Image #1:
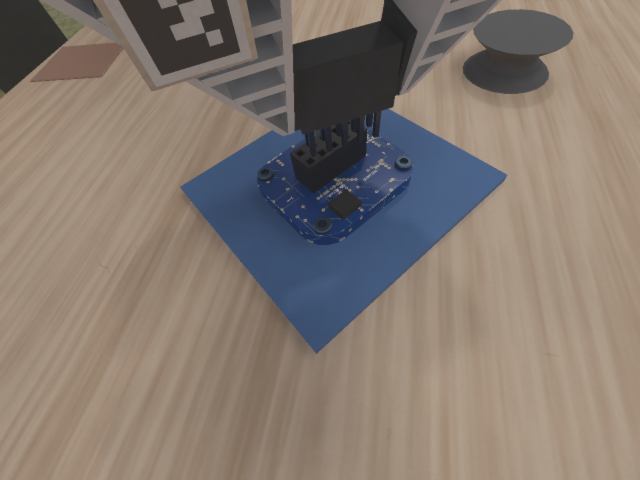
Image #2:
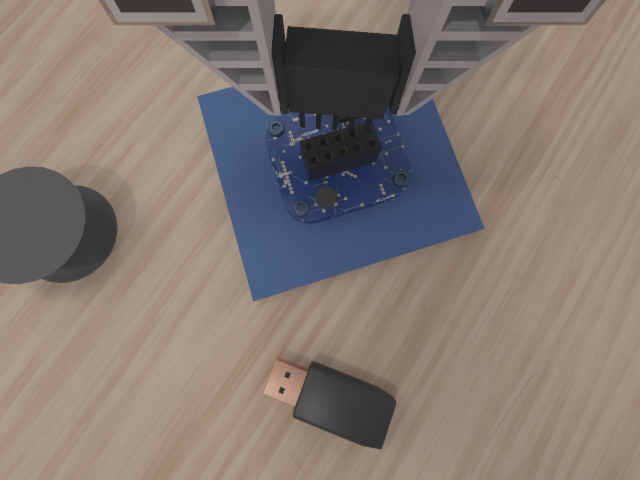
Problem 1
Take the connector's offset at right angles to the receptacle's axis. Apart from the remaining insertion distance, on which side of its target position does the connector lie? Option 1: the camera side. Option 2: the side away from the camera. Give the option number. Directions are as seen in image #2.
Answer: 2
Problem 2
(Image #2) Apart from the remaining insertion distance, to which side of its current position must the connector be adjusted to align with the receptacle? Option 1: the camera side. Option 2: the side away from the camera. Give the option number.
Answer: 1
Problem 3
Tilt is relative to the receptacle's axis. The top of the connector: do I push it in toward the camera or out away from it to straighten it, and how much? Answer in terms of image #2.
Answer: In toward the camera, 2 degrees
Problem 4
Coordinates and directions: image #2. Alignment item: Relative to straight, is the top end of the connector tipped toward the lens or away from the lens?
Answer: The top end is tipped 2° away from the lens.
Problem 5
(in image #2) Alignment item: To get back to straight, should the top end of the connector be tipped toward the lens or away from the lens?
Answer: The top end should be tipped 2° toward the lens.
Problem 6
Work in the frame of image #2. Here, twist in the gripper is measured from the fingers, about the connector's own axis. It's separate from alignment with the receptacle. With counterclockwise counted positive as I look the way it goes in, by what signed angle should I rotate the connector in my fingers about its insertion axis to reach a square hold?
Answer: 5°
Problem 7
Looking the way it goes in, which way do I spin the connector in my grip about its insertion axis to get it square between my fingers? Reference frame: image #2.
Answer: Counterclockwise
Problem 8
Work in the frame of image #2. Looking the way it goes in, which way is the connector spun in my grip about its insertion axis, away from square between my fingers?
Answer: Clockwise
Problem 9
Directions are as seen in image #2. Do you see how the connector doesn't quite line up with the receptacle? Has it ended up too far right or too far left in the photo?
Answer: It's ended up too far left.
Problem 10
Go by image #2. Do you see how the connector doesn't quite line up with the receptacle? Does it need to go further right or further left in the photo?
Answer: It needs to go further right.
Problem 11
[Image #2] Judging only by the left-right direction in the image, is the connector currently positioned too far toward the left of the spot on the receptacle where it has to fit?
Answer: Yes
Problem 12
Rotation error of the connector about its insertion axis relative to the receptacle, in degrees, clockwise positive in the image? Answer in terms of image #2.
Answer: +22
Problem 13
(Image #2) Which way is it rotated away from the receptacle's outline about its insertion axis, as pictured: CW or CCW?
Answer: CW
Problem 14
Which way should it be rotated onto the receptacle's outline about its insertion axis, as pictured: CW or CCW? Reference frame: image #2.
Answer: CCW
